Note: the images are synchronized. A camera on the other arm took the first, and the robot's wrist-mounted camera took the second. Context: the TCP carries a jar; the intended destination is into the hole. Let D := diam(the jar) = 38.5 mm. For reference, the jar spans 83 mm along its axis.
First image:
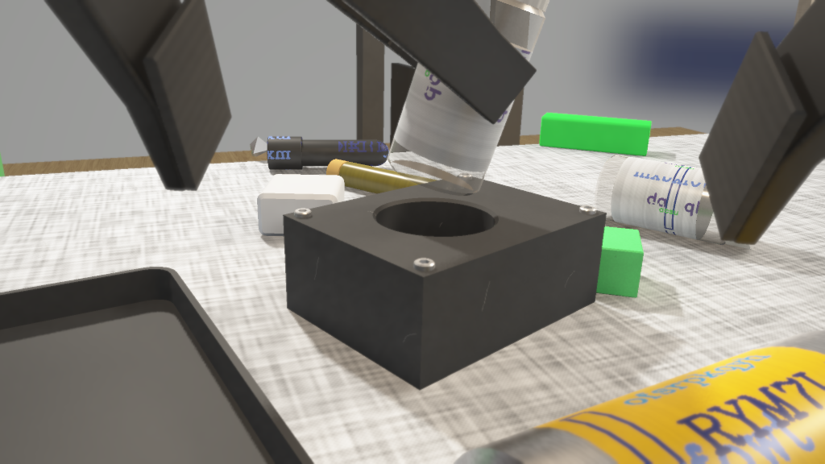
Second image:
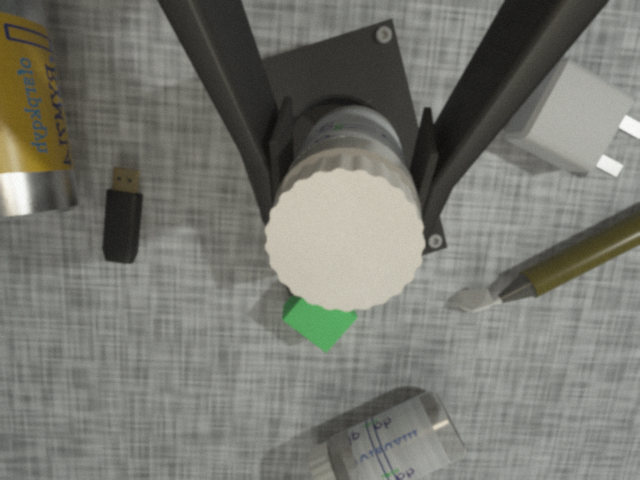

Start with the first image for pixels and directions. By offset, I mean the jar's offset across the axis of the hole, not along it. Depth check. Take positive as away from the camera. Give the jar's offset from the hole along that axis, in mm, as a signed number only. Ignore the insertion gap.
+4

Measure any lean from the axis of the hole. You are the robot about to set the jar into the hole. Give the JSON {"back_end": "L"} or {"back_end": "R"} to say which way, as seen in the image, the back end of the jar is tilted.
{"back_end": "R"}

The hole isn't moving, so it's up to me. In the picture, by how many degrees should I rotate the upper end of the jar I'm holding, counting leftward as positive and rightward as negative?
17°

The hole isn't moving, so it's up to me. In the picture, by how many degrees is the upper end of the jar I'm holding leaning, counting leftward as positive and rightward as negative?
-17°

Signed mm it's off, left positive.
2 mm

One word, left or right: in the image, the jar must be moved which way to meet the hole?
right
